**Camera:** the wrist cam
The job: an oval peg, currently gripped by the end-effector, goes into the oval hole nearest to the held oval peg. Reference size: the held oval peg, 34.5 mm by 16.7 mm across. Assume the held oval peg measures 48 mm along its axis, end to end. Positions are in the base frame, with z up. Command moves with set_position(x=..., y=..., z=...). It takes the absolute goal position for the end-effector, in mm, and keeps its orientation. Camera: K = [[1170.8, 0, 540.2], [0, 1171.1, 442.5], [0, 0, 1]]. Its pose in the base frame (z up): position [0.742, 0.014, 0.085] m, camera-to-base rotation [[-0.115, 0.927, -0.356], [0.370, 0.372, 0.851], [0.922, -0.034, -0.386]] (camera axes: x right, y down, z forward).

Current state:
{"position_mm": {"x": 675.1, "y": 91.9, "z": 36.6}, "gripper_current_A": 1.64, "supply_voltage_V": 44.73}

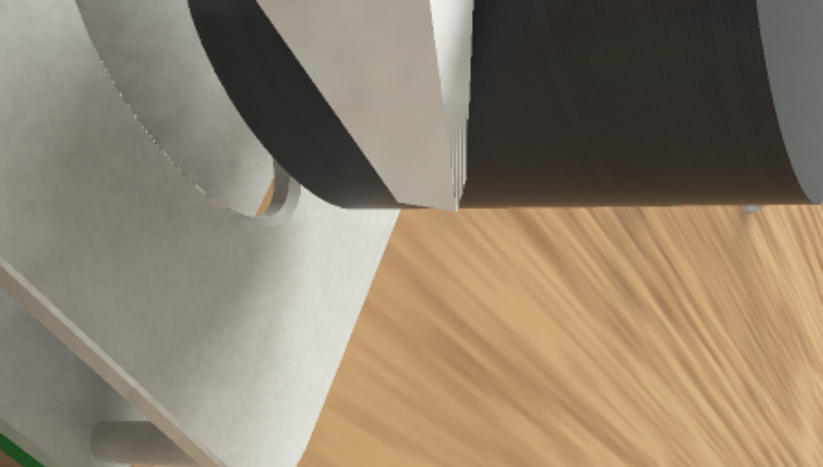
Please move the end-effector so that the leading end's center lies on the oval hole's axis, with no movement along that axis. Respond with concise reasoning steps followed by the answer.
Now at {"x": 675.1, "y": 91.9, "z": 36.6}
Move by {"x": 1.6, "y": -3.7, "z": -0.2}
x: 675.1 + 1.6 = 676.7
y: 91.9 - 3.7 = 88.2
z: 36.6 - 0.2 = 36.4
=> set_position(x=676.7, y=88.2, z=36.4)
